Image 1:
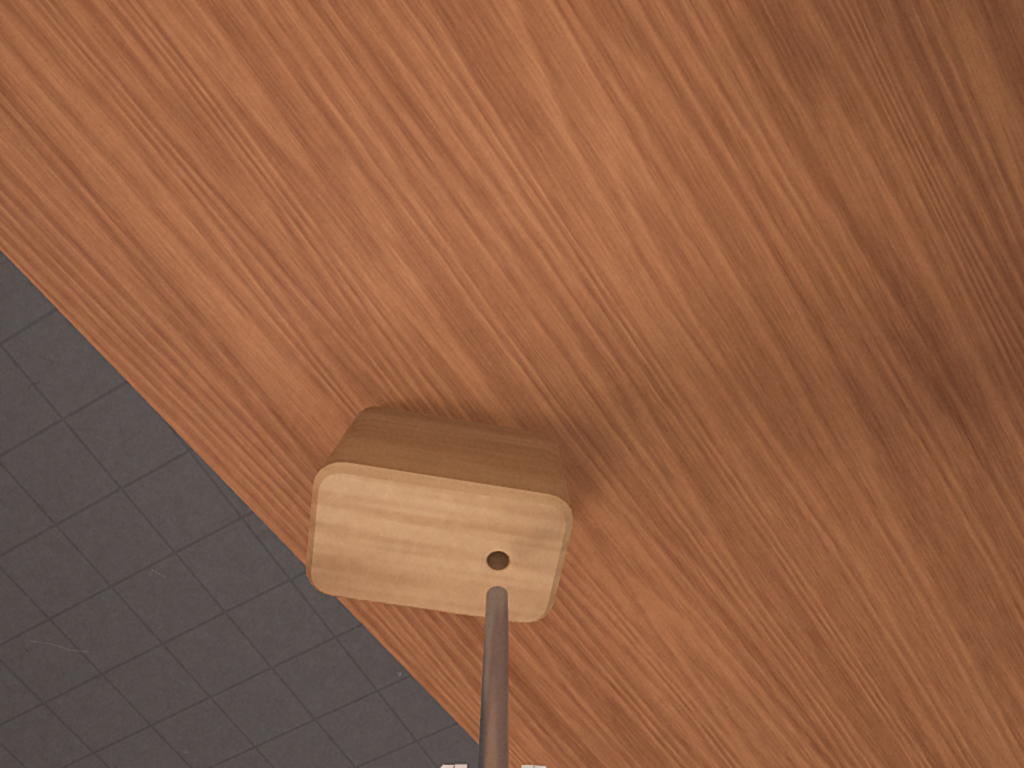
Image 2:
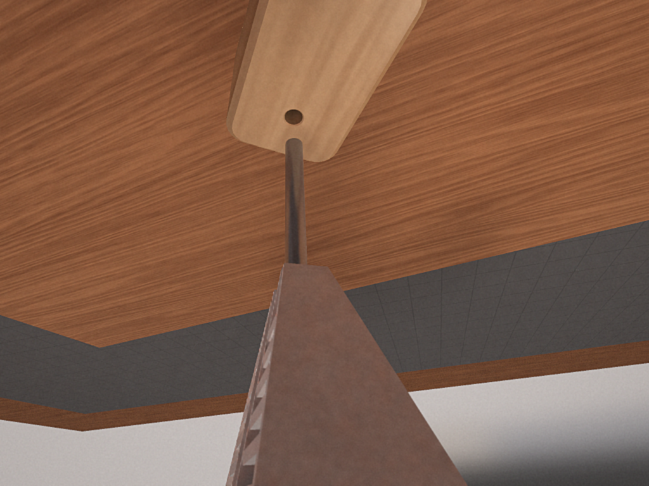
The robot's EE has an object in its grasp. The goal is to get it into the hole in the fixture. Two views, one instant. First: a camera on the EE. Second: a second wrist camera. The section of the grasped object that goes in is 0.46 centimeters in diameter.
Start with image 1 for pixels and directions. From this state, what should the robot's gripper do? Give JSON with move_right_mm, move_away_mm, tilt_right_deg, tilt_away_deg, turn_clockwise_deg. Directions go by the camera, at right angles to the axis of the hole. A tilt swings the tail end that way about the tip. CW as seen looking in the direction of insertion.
{"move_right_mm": 0.1, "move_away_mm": -0.1, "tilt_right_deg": 0, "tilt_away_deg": 0, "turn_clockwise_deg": 0}
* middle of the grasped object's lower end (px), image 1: [497, 594]
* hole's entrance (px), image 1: [498, 561]
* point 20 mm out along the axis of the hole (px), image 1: [496, 623]
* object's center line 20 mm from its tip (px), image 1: [495, 669]
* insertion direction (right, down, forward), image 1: [-0.01, -0.30, 0.96]
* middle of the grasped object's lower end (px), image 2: [294, 144]
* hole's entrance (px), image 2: [293, 117]
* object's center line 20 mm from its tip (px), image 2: [295, 201]
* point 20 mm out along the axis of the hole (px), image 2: [294, 167]
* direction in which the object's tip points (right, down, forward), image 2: [-0.06, -0.82, 0.57]
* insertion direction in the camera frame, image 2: [-0.06, -0.82, 0.57]
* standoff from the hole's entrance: 11 mm
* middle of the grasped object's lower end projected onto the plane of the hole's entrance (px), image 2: [293, 117]
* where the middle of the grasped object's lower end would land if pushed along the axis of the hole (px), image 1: [497, 562]
